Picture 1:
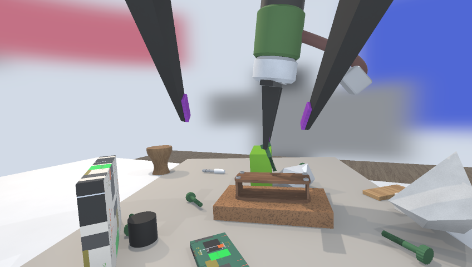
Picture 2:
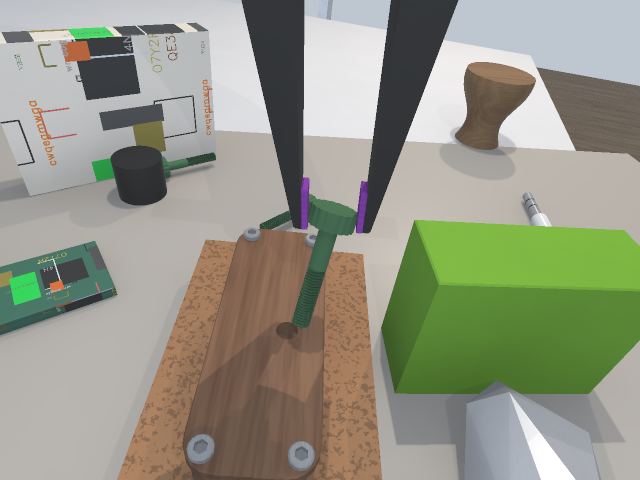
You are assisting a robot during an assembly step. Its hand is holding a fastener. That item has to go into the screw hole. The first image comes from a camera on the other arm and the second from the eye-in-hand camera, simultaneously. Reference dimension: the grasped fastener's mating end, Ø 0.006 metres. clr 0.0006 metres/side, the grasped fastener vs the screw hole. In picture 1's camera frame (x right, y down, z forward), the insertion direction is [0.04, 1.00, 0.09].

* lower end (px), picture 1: x=274, y=171
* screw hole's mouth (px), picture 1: x=274, y=175
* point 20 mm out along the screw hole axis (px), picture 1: x=274, y=160
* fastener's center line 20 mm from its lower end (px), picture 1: x=269, y=157
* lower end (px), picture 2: x=300, y=323
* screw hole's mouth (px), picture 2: x=287, y=330
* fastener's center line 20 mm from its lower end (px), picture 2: x=317, y=268
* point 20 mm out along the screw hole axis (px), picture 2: x=290, y=288
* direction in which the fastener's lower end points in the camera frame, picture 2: [-0.27, 0.91, 0.33]
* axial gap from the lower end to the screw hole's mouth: 4 mm
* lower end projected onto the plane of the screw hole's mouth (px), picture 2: x=299, y=331
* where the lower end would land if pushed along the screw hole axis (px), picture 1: x=275, y=174
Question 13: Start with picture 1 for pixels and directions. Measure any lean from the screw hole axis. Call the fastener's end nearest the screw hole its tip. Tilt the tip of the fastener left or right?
Left
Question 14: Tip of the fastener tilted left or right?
Right
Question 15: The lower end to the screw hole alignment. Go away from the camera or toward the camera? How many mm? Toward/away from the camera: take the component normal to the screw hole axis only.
toward, 4 mm
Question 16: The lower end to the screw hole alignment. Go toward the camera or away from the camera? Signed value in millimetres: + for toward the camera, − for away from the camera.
4
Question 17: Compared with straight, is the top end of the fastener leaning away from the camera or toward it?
Away
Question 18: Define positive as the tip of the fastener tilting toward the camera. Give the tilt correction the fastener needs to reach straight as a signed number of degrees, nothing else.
-11.7
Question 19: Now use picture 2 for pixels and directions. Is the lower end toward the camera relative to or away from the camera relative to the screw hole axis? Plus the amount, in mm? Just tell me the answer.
0 mm
